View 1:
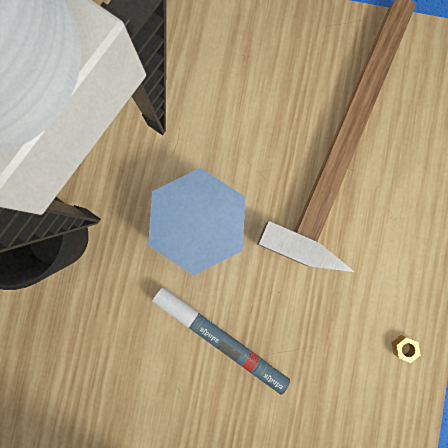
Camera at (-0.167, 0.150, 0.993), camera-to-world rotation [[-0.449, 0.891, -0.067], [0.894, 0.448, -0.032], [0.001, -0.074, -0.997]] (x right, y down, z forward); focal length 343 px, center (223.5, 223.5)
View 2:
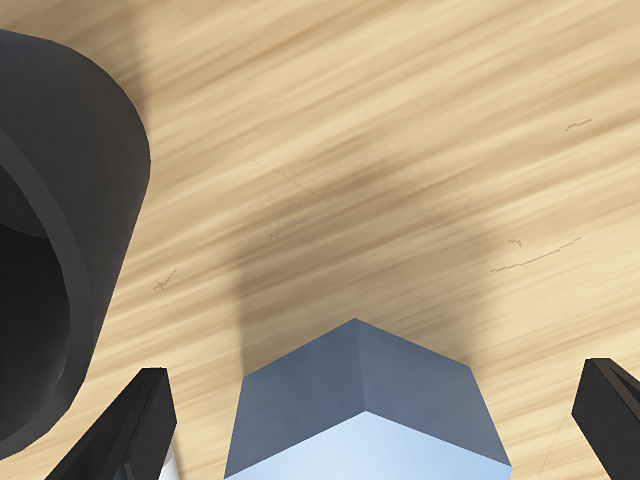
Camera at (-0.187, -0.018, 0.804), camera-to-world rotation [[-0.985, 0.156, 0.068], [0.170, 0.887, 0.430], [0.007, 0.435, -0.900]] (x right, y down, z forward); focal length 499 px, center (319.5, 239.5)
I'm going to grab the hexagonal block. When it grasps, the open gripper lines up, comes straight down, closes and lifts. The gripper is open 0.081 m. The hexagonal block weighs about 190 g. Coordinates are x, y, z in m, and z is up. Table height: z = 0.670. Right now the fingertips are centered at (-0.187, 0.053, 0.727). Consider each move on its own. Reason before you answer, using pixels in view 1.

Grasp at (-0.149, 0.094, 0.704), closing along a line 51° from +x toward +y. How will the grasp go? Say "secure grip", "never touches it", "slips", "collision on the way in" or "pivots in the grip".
Open fingertips: (135, 195) and (174, 283)
Their height above the table: 0.034 m
Way in: clear.
The fingers overlap it by 0.007 m from their tips.
They meet a corner or a slope.
That's too steep for friction to hold.
Answer: slips

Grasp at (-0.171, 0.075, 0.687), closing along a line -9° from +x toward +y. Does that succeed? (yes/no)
Open fingertips: (124, 244) and (177, 171)
Their height above the table: 0.017 m
Way in: clear.
The fingers overlap it by 0.023 m from their tips.
They meet a corner or a slope.
That's too steep for friction to hold.
Answer: no
